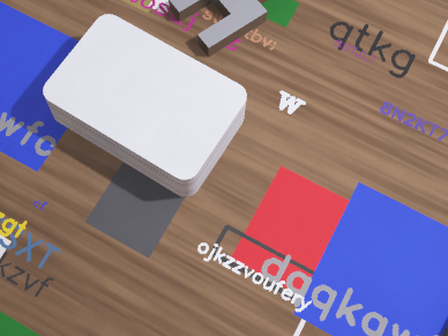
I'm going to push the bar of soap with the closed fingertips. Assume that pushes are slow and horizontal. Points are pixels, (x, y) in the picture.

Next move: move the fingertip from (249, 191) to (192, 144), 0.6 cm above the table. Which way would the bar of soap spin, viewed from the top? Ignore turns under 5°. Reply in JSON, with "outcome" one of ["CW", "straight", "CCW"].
{"outcome": "straight"}

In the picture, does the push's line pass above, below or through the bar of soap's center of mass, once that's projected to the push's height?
Through it

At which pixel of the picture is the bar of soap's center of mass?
(146, 103)
